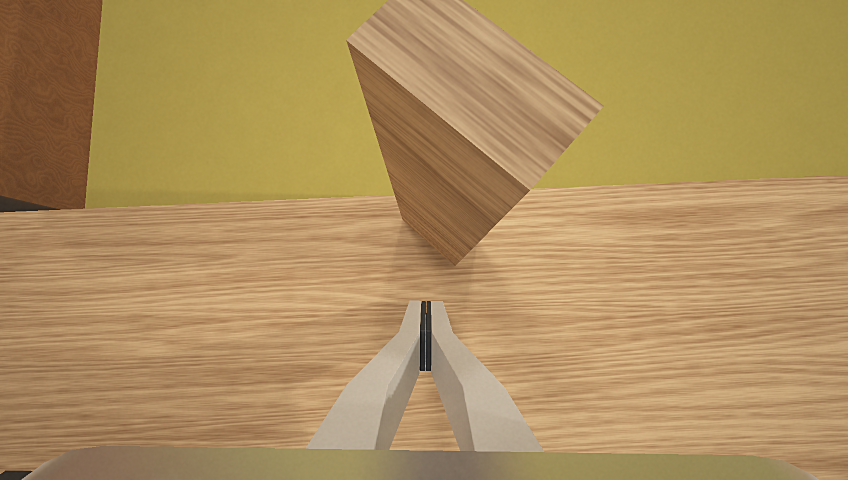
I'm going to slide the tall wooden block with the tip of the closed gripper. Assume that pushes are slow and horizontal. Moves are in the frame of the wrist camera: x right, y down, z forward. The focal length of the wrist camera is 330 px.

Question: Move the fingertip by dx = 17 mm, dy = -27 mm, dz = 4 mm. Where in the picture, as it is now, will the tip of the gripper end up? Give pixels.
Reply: (465, 251)

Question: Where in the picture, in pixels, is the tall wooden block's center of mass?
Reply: (447, 194)

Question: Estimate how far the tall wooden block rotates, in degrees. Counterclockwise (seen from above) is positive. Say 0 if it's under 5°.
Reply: 32

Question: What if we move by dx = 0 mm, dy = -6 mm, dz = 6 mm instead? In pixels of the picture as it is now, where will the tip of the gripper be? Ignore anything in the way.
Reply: (425, 300)
